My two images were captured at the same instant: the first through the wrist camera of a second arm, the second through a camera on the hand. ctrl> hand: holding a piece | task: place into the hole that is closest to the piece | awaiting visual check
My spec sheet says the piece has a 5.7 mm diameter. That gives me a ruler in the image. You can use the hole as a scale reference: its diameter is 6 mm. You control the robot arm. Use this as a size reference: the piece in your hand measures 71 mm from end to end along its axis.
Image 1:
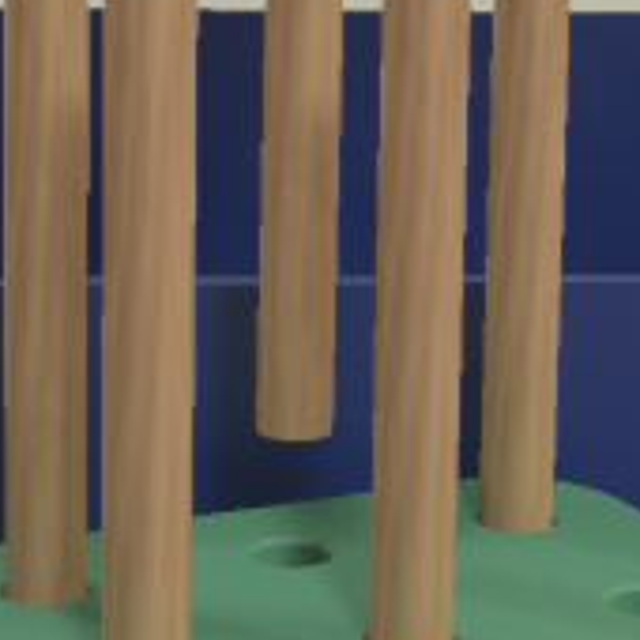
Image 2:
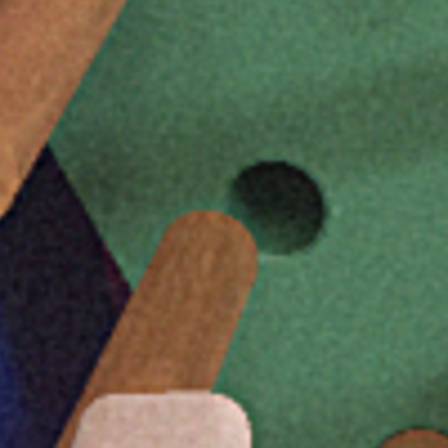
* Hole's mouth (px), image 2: (274, 210)
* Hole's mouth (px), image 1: (291, 552)
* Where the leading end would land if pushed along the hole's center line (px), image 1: (292, 538)
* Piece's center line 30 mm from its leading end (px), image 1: (303, 36)
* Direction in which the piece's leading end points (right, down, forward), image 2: [0.02, -0.45, 0.89]
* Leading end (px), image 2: (208, 258)
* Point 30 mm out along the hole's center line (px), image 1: (298, 158)
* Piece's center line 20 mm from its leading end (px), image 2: (150, 388)
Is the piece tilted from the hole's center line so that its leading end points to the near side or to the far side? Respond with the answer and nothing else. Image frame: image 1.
Near side
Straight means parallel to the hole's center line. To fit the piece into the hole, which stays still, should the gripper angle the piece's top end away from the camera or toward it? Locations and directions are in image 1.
Angle the top end 1.8 degrees toward the camera.
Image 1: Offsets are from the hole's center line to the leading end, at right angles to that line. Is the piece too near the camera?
No
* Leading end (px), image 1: (294, 430)
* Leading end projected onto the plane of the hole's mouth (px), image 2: (225, 210)
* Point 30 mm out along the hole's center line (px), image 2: (218, 402)
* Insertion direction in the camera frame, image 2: [-0.01, -0.46, 0.89]
